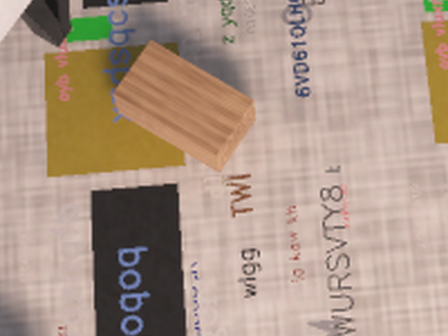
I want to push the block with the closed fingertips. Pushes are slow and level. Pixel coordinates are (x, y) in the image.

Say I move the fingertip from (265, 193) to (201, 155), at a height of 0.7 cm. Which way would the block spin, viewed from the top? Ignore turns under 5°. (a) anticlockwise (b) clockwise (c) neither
b
